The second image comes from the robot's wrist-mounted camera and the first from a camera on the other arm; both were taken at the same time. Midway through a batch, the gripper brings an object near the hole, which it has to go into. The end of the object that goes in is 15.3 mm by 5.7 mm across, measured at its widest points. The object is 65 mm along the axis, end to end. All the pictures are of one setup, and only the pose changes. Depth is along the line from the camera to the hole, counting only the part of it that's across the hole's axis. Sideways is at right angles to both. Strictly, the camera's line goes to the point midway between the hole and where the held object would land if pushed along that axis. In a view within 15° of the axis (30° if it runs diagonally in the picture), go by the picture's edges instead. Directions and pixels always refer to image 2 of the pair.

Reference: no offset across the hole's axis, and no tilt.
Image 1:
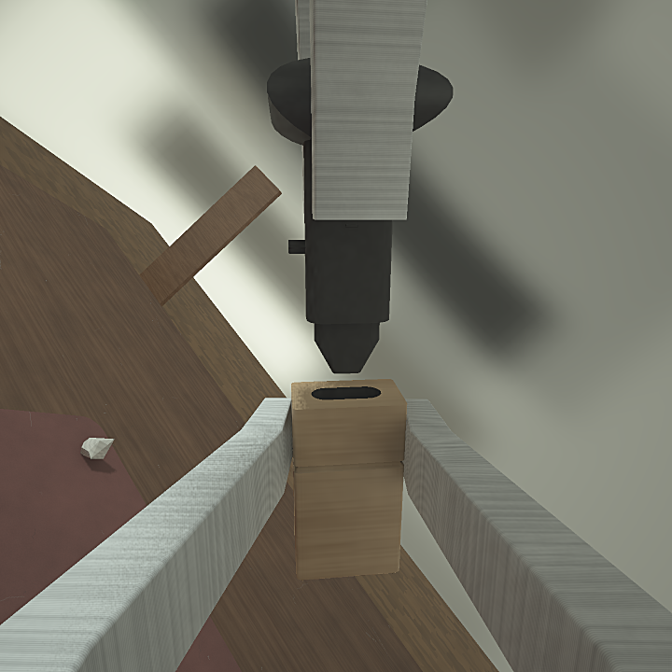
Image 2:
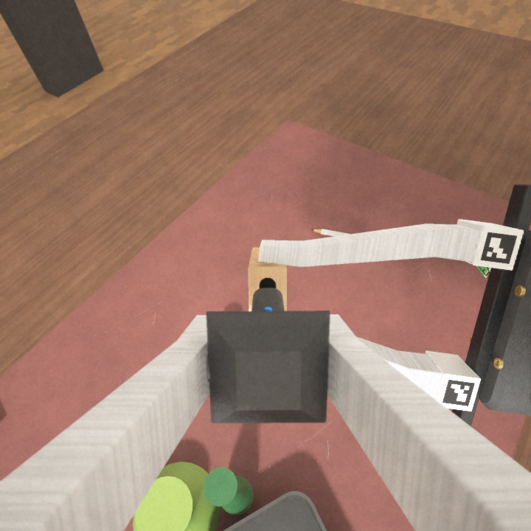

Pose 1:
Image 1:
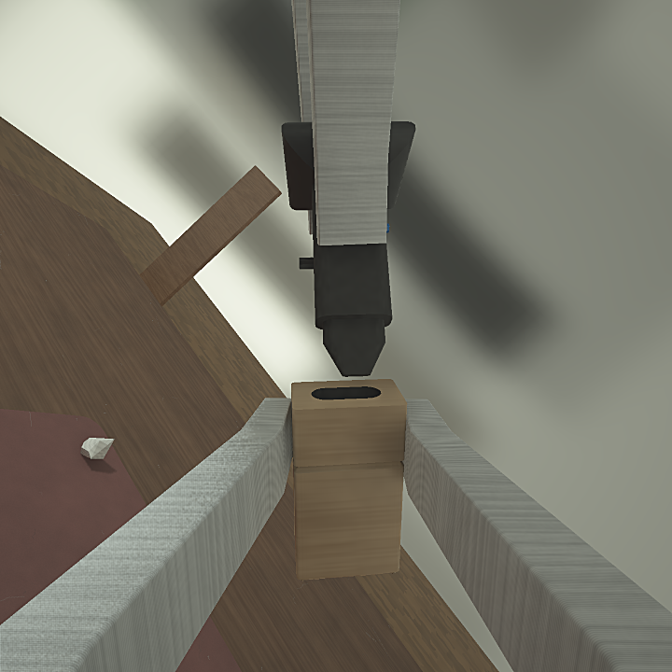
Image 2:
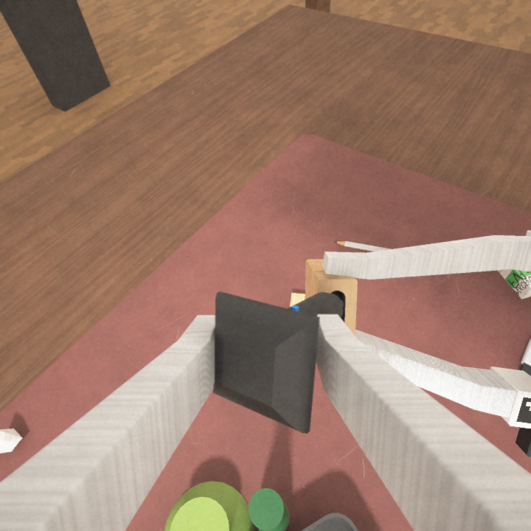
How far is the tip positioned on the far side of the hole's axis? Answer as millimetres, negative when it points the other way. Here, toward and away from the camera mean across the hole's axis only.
-1.7

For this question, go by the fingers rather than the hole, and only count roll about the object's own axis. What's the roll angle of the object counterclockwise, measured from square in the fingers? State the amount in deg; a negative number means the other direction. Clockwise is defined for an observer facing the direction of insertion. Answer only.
-4.1

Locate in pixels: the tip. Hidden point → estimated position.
(339, 308)

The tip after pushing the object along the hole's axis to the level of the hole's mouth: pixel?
(337, 304)
